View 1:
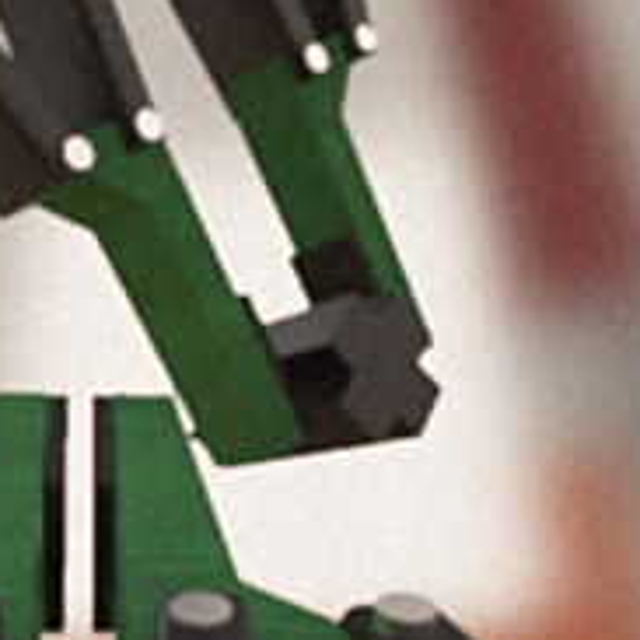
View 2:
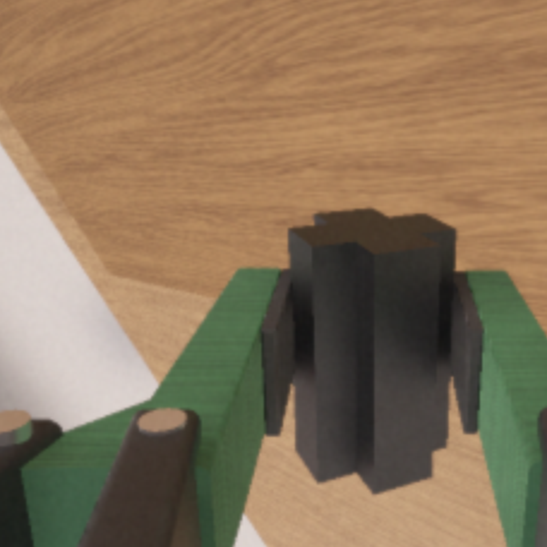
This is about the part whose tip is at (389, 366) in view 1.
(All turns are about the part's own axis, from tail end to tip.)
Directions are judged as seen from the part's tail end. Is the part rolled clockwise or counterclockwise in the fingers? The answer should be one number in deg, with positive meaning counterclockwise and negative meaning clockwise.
-24.9
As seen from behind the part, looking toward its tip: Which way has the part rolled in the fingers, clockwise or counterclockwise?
Clockwise
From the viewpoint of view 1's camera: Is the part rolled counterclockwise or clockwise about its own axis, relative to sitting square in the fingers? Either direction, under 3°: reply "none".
Counterclockwise
